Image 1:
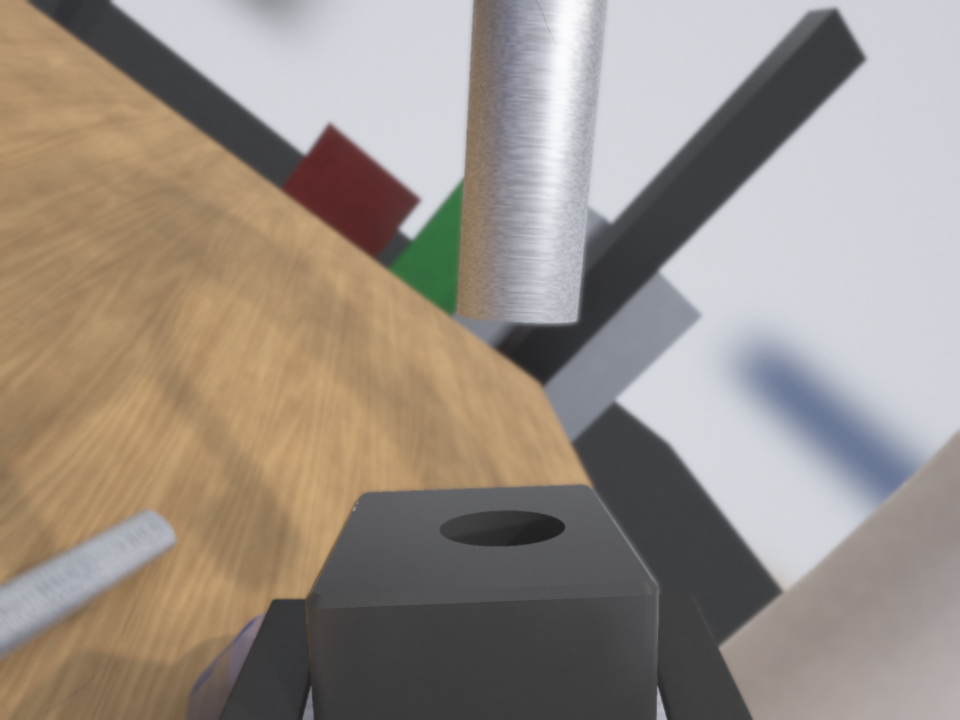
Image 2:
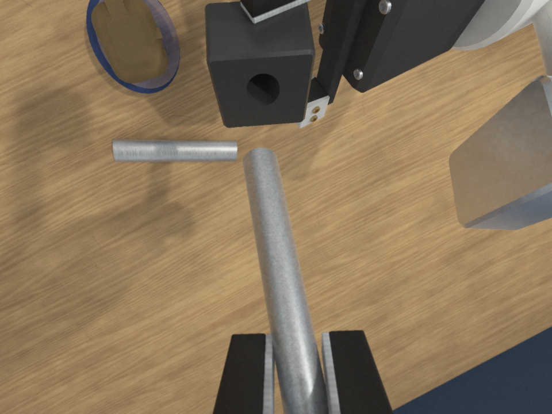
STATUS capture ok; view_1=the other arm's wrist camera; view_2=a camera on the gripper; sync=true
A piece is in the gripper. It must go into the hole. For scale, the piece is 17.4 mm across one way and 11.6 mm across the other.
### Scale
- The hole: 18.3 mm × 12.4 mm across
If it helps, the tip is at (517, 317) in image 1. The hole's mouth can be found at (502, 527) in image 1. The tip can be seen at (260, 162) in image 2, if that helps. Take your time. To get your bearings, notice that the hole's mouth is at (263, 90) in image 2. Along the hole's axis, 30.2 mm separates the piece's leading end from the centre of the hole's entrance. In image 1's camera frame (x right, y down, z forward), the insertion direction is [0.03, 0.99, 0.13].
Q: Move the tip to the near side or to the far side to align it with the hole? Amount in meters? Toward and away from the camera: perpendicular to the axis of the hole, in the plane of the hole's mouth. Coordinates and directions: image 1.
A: near side, 0.0035 m
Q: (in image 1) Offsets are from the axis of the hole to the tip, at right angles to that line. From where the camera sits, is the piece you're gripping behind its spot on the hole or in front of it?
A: Behind
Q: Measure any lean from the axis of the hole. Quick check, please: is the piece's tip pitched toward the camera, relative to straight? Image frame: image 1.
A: No
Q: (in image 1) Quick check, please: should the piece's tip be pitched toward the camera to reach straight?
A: Yes
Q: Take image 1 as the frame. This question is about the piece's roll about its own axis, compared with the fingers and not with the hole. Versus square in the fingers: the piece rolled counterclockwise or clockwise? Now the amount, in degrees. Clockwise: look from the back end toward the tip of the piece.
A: counterclockwise, 1°
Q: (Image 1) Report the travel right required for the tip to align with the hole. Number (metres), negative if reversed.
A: -0.0028
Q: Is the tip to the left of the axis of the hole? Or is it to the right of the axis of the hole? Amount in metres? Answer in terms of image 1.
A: right, 0.0028 m
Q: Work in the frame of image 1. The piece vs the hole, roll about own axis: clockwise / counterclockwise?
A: counterclockwise
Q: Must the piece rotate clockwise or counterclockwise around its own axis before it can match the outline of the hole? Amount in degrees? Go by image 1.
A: clockwise, 4°
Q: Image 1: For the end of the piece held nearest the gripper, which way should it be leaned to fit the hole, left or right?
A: left
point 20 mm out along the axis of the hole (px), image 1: (499, 391)
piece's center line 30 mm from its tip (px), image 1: (533, 92)
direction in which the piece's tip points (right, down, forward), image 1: [-0.06, 0.98, 0.21]
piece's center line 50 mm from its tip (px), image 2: (289, 318)
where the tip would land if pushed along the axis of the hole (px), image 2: (253, 86)
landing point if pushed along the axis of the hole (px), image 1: (520, 517)
